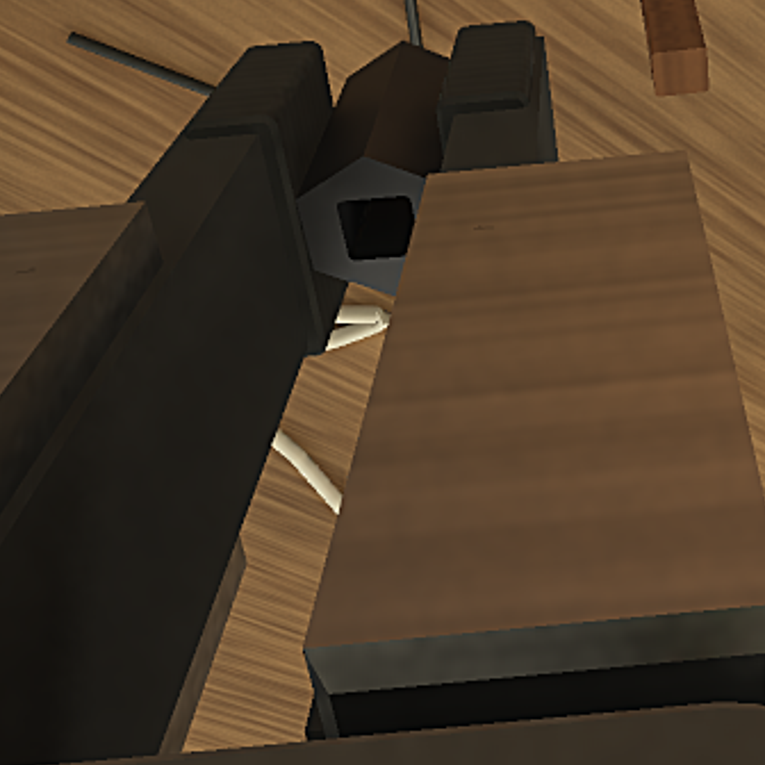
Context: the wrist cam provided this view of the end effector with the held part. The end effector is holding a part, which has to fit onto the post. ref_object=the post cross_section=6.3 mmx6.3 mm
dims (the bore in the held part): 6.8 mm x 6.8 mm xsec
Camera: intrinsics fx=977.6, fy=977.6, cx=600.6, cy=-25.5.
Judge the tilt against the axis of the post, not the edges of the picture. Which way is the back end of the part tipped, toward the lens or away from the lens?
Toward the lens
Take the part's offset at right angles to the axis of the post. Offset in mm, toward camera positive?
-1.6 mm
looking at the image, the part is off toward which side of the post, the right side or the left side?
the left side
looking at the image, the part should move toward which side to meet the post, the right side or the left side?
the right side
